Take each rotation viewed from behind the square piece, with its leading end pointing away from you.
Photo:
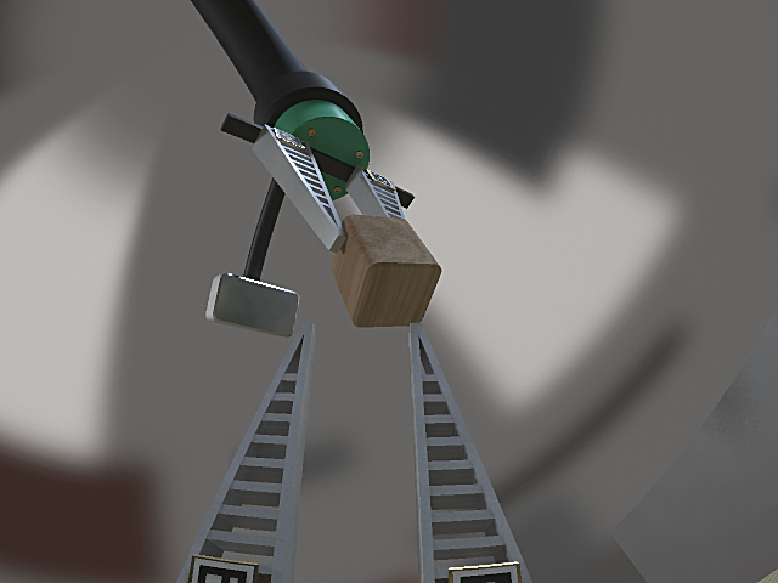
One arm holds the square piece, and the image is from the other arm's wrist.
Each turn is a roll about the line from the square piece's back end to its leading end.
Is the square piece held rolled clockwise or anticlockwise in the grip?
Clockwise
